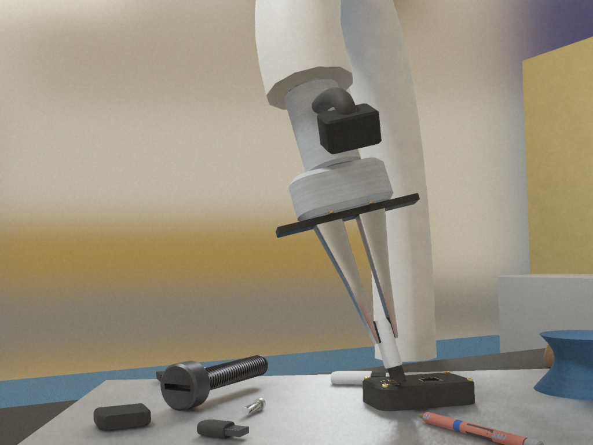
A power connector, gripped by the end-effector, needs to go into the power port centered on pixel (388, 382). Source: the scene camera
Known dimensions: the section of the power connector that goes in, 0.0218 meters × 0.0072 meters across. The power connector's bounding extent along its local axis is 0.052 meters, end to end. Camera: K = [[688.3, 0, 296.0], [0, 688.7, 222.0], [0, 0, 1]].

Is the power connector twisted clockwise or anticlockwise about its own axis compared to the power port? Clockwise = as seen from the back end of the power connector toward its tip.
clockwise
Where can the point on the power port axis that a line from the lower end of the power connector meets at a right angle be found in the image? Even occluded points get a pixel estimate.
x=388, y=379
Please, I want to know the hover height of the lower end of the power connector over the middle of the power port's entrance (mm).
2
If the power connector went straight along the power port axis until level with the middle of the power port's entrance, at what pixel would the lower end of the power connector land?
x=398, y=386
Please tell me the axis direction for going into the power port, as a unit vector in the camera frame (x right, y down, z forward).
[0.02, 1.00, -0.05]
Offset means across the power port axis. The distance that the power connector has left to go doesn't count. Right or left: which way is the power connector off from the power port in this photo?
It's off to the right.
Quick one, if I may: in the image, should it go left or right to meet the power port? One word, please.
left
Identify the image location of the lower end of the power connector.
x=398, y=383
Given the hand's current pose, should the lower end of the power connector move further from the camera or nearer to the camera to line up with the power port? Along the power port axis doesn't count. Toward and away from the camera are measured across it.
further
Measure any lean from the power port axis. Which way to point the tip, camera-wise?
Away from the camera.
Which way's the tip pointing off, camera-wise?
Toward the camera.
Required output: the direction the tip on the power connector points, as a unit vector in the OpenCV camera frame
[0.27, 0.94, -0.20]
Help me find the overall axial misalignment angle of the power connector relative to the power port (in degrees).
17
